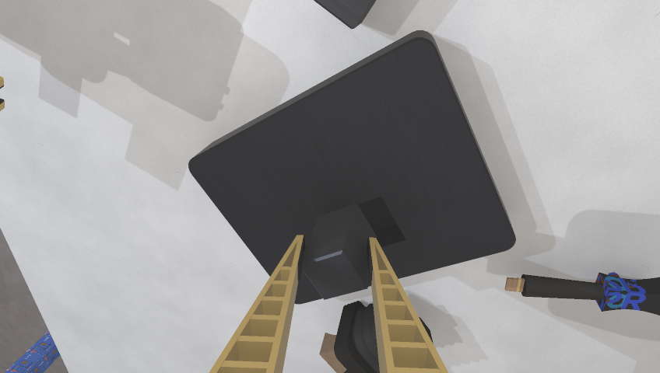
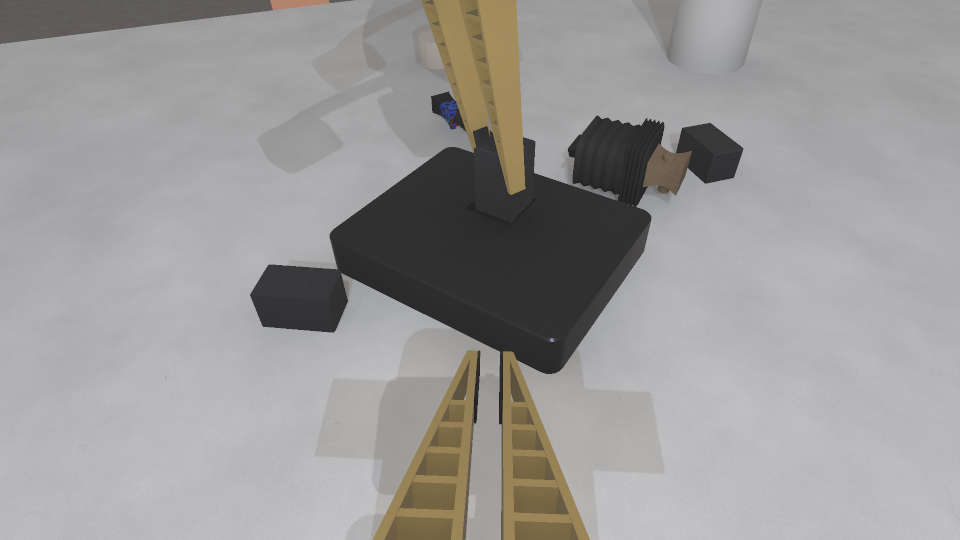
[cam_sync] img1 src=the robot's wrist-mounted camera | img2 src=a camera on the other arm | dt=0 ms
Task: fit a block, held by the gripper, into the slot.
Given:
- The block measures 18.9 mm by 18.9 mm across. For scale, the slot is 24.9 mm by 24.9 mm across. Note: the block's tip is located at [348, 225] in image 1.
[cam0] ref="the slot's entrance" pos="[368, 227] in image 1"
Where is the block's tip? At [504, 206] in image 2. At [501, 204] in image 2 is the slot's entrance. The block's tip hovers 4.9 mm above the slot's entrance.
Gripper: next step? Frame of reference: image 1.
Move the block 9.0 mm to the right. Then slide it straight in.
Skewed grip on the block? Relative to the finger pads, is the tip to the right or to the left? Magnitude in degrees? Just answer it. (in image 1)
right, 10°
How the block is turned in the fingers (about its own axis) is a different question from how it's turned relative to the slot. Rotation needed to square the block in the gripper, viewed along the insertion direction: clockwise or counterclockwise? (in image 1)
Clockwise
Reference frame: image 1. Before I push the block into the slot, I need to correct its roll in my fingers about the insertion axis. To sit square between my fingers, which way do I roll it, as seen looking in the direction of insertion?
Clockwise
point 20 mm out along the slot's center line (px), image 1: [362, 255]
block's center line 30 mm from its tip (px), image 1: [334, 272]
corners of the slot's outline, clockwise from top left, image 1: [331, 214], [381, 196], [405, 239], [357, 254]
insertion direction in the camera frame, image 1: [0.21, -0.49, 0.85]
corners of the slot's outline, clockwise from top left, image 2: [465, 208], [493, 184], [536, 199], [509, 225]
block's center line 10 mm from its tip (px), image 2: [504, 188]
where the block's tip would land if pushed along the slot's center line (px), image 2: [504, 215]
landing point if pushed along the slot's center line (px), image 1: [350, 219]
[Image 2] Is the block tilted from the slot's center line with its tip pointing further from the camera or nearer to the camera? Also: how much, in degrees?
0°
